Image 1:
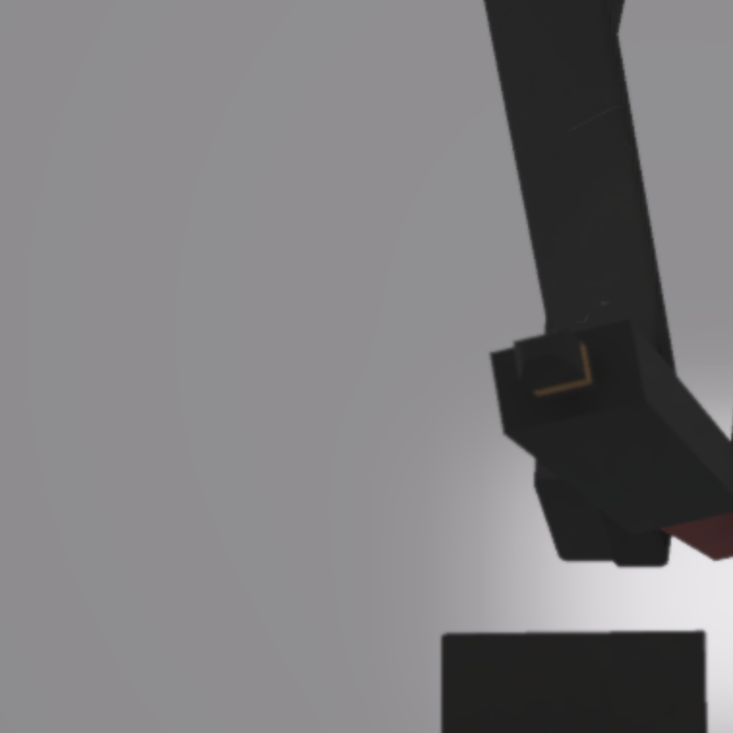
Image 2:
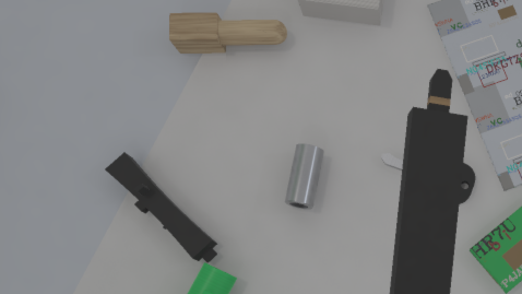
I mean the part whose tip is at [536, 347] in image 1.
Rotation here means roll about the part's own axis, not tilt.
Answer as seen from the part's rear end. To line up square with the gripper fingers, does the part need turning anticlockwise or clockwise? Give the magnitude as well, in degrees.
anticlockwise, 12 degrees
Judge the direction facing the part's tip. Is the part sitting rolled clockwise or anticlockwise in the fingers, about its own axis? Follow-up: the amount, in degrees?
anticlockwise, 12 degrees
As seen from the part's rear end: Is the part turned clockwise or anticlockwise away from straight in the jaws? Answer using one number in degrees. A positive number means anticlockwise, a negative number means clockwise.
-12
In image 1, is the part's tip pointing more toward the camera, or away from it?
toward
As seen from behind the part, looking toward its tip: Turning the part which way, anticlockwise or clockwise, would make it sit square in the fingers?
anticlockwise
